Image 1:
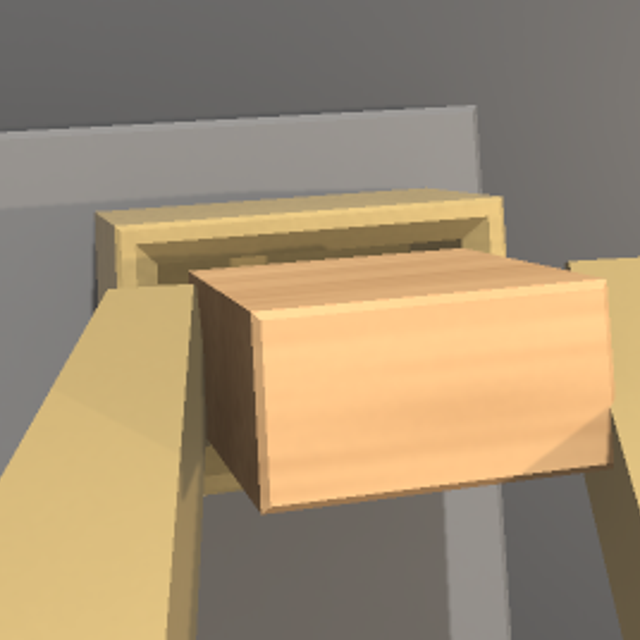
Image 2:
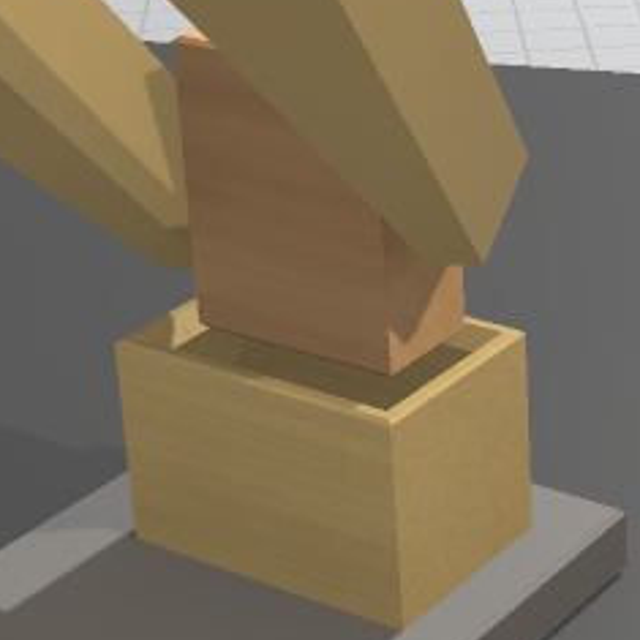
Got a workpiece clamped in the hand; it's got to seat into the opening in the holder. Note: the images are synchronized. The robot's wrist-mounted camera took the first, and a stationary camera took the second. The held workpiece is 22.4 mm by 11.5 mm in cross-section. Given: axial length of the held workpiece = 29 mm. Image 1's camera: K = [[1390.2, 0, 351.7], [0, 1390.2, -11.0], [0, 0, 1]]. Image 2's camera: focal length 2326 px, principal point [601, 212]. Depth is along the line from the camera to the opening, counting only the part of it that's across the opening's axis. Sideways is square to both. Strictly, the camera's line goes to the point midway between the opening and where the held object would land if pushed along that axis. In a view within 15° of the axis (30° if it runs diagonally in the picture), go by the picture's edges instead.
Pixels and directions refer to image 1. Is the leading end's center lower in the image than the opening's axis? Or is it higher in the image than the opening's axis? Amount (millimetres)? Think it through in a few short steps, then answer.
Leading end at [332, 331], opening at [324, 344]
Gap along the axis ≈ 0.3 mm
Pushed straight in, it lands at [331, 331]
Its miss has a component of 15.1 px toward the top of the picture
Scale that way ≈ 12.9 px/mm
Offset = 15.1 / 12.9 = 1.2 mm
=> 1.2 mm higher

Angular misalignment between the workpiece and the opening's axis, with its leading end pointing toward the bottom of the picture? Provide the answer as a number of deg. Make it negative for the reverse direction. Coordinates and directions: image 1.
0
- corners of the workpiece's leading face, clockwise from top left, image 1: [194, 276], [456, 254], [464, 385], [200, 414]
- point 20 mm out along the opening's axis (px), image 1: [395, 388]
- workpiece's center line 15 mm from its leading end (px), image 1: [382, 359]
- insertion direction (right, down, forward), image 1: [-0.25, 0.10, 0.96]
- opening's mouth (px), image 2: [319, 335]
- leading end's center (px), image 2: [331, 330]
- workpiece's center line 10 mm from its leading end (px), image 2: [324, 231]
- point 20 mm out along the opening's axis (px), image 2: [305, 135]
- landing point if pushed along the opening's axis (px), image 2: [331, 332]
